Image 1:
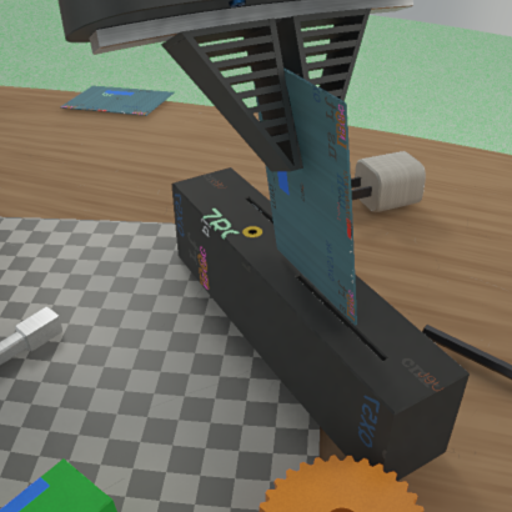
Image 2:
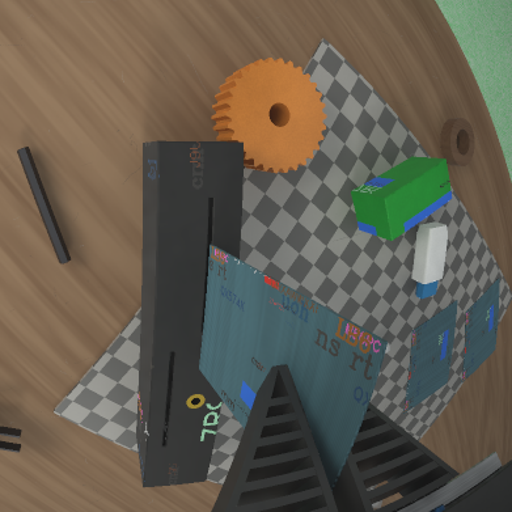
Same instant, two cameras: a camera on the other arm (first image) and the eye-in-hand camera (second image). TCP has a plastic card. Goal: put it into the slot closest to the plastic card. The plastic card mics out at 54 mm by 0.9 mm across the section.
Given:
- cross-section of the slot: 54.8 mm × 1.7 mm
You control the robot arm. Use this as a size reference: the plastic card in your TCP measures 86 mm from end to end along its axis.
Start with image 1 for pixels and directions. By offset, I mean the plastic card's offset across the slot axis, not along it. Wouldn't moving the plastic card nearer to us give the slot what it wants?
Yes
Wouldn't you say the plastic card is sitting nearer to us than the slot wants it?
No
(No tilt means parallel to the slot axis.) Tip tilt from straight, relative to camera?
5° away from the camera.
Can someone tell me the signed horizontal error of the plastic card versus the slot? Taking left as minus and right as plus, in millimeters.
-10 mm
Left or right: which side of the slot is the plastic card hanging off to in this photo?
left
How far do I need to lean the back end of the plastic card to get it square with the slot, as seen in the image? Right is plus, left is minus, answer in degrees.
6°
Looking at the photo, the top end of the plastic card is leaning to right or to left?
left
